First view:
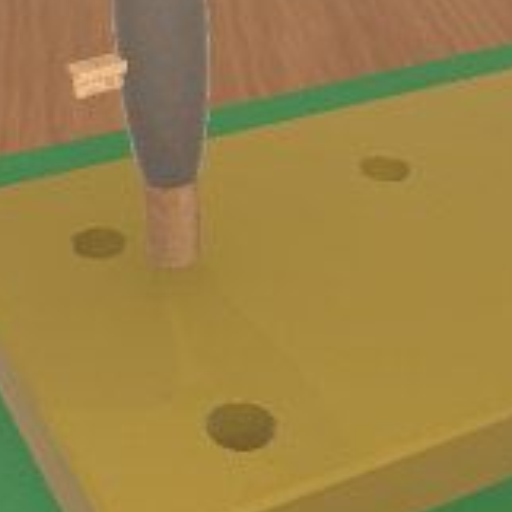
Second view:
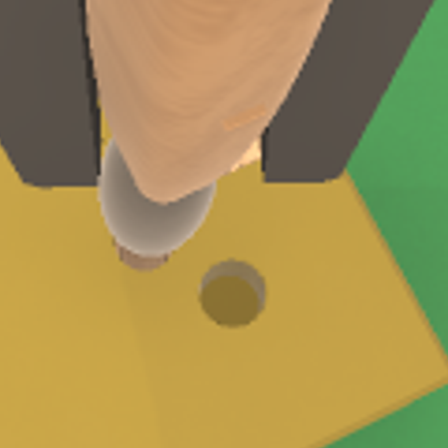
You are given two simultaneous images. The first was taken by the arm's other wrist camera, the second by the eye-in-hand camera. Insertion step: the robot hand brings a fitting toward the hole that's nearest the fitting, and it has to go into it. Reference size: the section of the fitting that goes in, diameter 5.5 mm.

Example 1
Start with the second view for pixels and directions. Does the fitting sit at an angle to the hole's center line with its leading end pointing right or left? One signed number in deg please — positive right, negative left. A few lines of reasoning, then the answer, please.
Leading end at [144, 241]
50 mm back along its center line: [187, 45]
If it were straight, that would be at [104, 37]
The difference has a component of 83.0 px right
At about 21.42 px/mm, that's 83.0 / 21.42 = 3.9 mm
Its rear end leans asin(3.9 / 50) = 4° that way, so its leading end points left
So: -4

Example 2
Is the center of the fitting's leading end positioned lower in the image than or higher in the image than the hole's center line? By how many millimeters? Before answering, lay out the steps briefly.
Leading end at [144, 241], hole at [232, 292]
Gap along the axis ≈ 1.7 mm
Pushed straight in, it lands at [144, 245]
Its miss has a component of 47.7 px up in the image
Scale that way ≈ 10.68 px/mm
Offset = 47.7 / 10.68 = 4.5 mm
So: 4.5 mm higher
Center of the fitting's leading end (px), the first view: [175, 252]
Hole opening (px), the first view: [99, 241]
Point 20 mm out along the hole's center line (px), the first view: [92, 60]
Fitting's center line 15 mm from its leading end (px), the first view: [166, 116]
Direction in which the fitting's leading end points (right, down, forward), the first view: [0.08, 0.72, 0.69]
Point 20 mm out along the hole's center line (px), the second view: [243, 253]
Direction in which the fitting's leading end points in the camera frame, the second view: [-0.07, 0.21, 0.98]
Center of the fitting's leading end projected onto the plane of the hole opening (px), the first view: [174, 266]

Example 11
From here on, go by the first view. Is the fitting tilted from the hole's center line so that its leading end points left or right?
Right

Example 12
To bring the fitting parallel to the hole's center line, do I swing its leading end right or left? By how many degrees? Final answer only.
4° left
